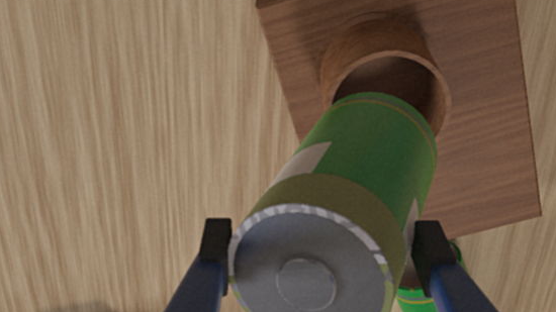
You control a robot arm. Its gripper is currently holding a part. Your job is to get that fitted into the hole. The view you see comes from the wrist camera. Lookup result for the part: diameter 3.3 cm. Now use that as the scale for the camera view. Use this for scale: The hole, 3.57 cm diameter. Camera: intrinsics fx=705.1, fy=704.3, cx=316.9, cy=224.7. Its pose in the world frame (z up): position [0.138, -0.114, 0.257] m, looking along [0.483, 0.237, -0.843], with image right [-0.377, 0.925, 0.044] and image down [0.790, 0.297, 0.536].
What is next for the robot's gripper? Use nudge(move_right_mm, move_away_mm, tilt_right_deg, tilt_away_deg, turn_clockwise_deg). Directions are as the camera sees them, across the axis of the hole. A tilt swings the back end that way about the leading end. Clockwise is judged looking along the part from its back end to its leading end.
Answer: nudge(7.0, 7.1, 17, 8, 0)
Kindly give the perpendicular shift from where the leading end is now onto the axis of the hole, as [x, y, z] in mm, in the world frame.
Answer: [1.0, 9.9, 0.0]
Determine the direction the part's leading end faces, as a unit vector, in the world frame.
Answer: [-0.09, 0.30, -0.95]
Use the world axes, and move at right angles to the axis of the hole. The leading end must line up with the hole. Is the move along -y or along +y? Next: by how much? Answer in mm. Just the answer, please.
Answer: +y, 10 mm
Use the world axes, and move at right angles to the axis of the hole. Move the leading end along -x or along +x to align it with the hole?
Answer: +x
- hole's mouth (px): (388, 112)
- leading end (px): (373, 152)
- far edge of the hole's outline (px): (401, 161)
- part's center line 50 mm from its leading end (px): (322, 252)
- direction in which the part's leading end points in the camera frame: [0.27, -0.49, 0.83]
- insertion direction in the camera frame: [-0.04, -0.54, 0.84]
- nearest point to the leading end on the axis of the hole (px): (406, 167)
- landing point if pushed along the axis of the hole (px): (360, 98)
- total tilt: 18 degrees
